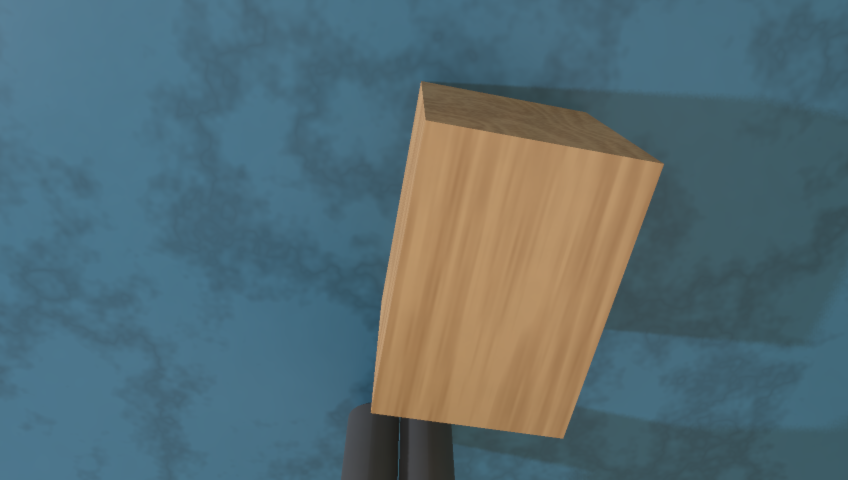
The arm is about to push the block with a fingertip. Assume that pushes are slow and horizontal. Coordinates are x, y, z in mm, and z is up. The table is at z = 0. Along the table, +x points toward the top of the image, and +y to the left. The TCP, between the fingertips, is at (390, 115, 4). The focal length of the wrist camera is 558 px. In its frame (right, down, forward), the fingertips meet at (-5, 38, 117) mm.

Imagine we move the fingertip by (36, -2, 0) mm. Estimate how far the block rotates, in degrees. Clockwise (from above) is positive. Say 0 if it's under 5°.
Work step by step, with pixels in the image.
The push goes from (399, 420) to (409, 267).
In the image, it goes mostly up.
The center of mass is at (487, 249). Projected to the push's height, it's at (479, 221).
The push's line passes left of the center of mass.
Pushing up, left of the center of mass, turns it clockwise.
Answer: 12
